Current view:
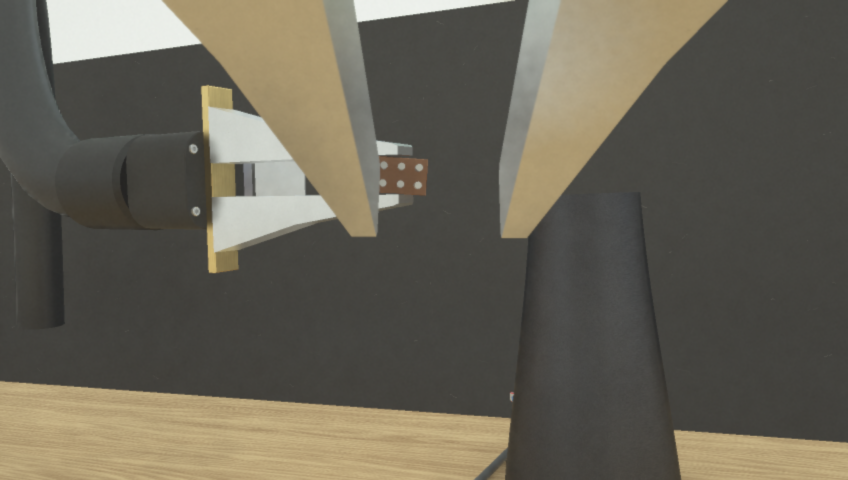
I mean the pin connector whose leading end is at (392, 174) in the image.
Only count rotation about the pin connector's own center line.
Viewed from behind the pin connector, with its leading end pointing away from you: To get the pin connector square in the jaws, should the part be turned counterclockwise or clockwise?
Clockwise
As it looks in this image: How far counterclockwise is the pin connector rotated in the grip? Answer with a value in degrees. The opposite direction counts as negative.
-5
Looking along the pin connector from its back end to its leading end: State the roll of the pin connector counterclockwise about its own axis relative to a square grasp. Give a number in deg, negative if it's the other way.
+5
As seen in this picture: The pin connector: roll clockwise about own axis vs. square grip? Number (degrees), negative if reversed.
+5
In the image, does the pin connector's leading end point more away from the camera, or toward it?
Toward
